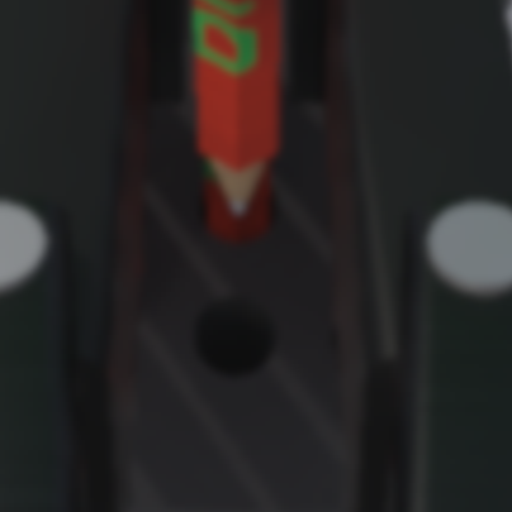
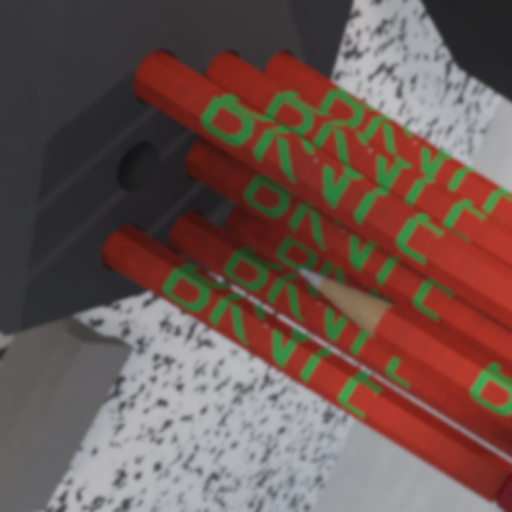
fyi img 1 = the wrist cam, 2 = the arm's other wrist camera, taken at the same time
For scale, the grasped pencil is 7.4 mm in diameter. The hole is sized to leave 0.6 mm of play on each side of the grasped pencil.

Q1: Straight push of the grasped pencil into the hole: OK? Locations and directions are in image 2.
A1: Yes. It's lined up and straight, so slide it straight in.
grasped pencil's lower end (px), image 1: (239,210)
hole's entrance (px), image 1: (234,336)
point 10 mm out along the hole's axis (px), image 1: (234,296)
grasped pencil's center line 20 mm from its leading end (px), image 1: (238,107)
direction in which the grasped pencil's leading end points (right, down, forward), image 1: [0.00, 0.60, 0.80]
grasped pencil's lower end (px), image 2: (301,270)
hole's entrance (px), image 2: (139,167)
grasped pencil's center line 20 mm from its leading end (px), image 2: (411,339)
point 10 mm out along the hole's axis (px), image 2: (194,201)
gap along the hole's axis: 30 mm
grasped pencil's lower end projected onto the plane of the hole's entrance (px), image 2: (138,169)
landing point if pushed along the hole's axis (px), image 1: (238,335)
